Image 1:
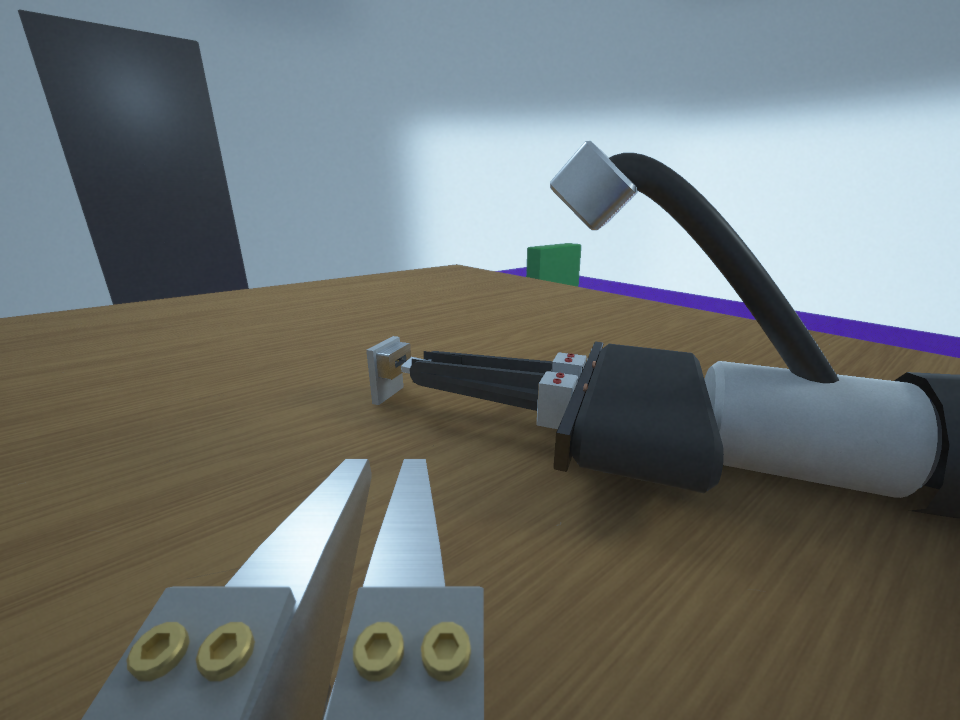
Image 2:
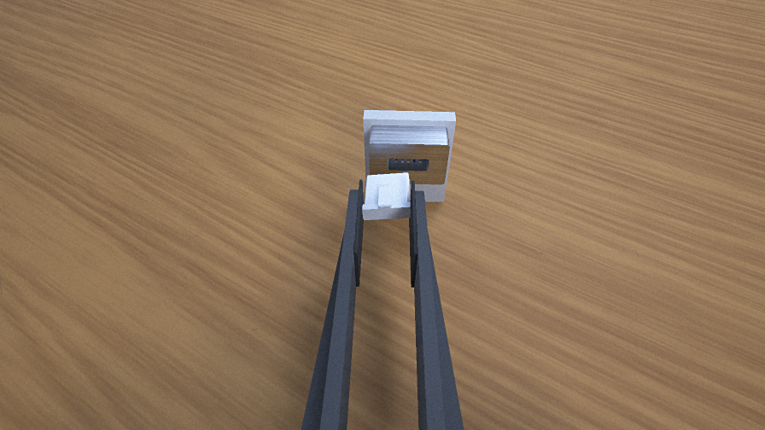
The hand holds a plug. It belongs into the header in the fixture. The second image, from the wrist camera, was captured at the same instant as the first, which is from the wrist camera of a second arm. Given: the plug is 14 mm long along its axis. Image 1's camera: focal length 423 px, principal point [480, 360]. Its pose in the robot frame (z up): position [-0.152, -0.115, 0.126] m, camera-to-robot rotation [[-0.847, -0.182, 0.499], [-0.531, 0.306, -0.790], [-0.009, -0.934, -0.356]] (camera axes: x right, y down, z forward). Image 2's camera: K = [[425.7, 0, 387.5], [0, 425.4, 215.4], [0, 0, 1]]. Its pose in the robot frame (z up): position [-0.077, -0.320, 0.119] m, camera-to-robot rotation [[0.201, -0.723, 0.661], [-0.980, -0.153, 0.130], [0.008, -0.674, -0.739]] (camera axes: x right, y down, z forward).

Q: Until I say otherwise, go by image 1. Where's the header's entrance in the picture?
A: [400, 361]
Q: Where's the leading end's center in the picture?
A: [406, 364]
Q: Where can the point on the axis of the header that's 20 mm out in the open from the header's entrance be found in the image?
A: [427, 365]
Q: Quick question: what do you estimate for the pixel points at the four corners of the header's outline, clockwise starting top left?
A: [394, 360], [406, 354], [406, 361], [395, 368]
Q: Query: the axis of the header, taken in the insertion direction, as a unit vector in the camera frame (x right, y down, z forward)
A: [-0.93, -0.13, 0.36]
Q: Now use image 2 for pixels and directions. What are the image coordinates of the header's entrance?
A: [408, 164]
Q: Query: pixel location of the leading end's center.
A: [388, 178]
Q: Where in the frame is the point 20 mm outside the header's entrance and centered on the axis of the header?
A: [408, 208]
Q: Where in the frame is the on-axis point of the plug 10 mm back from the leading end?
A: [387, 202]
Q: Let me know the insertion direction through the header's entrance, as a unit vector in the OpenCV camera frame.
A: [0.03, -0.74, 0.67]
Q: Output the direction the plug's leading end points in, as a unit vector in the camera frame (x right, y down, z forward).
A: [0.04, -0.78, 0.62]
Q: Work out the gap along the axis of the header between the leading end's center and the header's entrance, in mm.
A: 8.2
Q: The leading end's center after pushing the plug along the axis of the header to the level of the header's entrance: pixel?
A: [389, 161]
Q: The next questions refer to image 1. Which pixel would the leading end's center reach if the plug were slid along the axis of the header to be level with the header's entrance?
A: [395, 362]
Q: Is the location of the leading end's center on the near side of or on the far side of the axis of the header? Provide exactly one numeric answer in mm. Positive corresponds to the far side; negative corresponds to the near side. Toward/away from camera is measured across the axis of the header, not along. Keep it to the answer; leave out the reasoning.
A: -6.3
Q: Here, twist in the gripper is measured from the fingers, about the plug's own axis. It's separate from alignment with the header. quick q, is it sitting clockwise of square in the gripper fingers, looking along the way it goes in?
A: no
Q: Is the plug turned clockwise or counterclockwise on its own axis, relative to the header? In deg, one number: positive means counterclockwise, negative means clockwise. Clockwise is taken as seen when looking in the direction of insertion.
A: +8
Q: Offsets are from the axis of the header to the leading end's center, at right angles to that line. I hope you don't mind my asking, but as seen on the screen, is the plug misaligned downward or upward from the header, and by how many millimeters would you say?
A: Downward, 1.4 mm
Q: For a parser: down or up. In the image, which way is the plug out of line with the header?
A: down
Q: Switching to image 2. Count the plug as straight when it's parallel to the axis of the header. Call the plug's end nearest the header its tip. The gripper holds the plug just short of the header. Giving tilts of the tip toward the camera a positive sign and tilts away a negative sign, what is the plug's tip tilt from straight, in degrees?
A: +4°
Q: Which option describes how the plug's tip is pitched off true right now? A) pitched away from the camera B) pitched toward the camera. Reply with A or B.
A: B
